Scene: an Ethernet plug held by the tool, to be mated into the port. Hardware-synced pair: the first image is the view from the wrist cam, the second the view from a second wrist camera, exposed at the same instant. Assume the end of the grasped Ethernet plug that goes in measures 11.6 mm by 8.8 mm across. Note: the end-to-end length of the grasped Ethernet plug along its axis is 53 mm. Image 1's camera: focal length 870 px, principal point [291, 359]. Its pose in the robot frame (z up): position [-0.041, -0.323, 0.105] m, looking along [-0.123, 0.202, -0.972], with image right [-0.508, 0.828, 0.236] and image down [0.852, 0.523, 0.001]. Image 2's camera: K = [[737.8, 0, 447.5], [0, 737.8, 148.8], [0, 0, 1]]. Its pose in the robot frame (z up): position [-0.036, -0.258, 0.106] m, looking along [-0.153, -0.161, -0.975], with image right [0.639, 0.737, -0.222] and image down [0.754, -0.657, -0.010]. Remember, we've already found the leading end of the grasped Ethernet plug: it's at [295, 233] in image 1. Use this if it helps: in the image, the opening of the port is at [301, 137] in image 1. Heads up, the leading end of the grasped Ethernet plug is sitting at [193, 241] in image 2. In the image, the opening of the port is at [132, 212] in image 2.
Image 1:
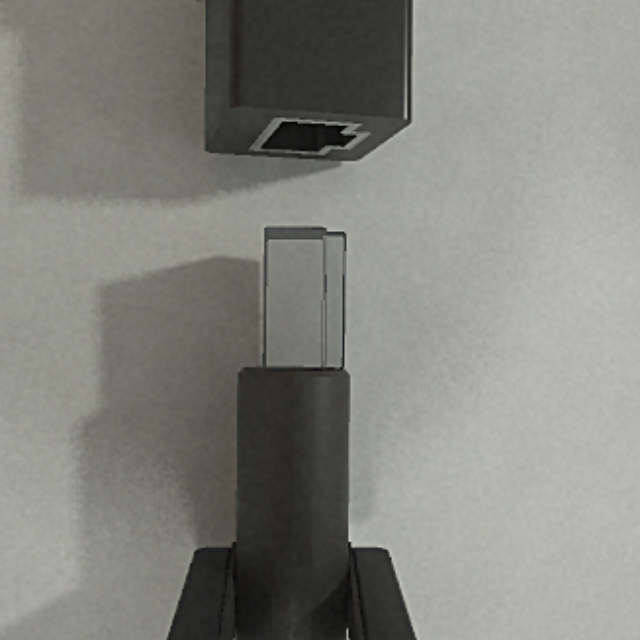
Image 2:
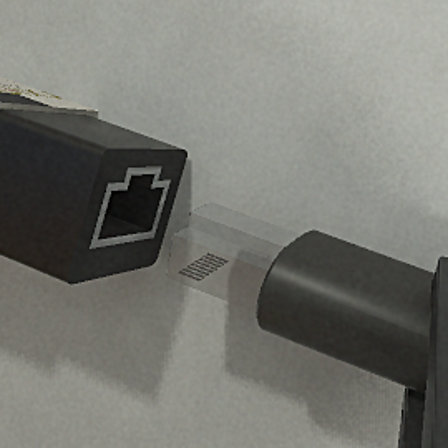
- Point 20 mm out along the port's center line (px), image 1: [300, 317]
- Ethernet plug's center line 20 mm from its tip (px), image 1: [293, 413]
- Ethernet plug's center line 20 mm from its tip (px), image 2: [319, 288]
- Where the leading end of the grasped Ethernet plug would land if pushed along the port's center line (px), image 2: [130, 216]
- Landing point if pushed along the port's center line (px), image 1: [295, 136]

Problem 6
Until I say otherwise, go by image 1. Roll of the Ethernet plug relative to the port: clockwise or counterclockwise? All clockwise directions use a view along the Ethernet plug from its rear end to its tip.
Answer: Counterclockwise

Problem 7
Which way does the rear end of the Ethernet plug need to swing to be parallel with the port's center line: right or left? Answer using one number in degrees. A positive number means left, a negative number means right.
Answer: -0.3

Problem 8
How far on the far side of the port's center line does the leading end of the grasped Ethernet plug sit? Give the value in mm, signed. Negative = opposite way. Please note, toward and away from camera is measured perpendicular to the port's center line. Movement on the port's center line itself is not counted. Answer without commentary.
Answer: -0.3

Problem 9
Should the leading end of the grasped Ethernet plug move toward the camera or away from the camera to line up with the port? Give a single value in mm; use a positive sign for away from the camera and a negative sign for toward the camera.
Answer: 0.3

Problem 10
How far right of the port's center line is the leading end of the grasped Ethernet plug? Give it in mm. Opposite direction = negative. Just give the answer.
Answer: -0.6

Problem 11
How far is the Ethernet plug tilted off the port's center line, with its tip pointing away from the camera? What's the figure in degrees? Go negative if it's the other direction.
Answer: -1.2

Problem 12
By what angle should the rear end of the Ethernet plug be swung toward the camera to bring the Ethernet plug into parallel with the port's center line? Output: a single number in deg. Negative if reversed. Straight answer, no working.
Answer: 1.2
